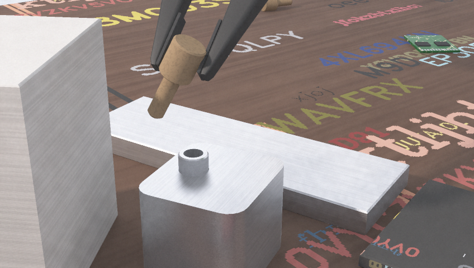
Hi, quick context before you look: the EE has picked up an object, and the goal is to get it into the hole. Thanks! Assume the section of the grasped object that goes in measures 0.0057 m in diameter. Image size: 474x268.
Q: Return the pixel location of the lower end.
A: [154, 114]
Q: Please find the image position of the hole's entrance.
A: [193, 153]
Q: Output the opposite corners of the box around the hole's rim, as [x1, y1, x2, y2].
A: [183, 148, 203, 157]
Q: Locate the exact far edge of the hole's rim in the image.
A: [192, 148]
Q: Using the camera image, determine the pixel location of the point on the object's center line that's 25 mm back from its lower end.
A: [185, 54]
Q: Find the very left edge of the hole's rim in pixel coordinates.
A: [183, 153]
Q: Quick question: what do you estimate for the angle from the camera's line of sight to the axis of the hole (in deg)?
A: 64°
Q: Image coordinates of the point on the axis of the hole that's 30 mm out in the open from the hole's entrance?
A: [191, 68]
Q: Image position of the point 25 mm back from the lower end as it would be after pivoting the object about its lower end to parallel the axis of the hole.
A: [150, 41]
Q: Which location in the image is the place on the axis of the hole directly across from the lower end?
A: [192, 118]
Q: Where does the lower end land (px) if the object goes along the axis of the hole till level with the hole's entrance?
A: [156, 149]
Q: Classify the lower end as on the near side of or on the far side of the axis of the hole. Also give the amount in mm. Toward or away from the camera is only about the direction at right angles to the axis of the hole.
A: far side, 4 mm
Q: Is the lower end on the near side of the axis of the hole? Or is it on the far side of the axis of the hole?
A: far side
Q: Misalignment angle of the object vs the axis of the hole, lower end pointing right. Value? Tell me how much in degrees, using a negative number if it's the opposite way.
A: -25
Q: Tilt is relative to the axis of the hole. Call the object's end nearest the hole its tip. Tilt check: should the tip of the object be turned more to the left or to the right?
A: right
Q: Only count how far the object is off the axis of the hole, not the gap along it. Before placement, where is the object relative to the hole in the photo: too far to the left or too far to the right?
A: It's too far to the left.
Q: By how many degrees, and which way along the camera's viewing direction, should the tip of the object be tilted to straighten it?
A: 12° toward the camera
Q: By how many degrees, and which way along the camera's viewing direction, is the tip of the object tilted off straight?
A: 12° away from the camera
